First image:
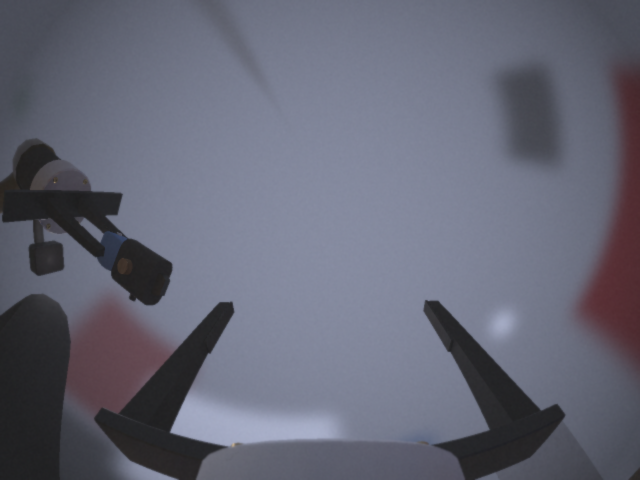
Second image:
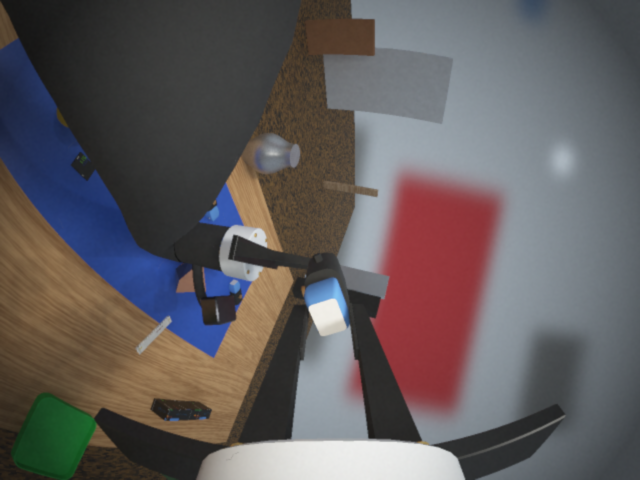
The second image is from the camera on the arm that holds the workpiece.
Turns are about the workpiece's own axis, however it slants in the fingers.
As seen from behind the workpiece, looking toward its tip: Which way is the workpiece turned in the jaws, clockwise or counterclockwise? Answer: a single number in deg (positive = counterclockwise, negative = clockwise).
+19

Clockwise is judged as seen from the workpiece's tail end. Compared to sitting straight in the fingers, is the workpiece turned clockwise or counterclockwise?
counterclockwise
